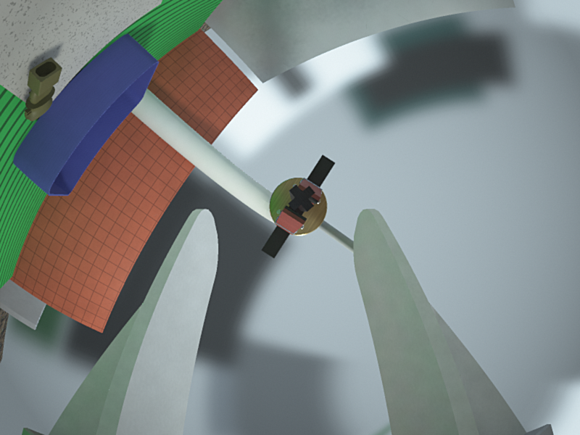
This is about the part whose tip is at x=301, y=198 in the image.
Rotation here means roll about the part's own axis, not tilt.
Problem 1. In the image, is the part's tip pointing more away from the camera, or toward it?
toward
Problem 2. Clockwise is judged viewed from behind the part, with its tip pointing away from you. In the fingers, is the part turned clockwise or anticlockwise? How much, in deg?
17° anticlockwise
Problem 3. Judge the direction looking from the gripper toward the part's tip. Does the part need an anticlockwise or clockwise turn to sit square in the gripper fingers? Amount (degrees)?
17° clockwise
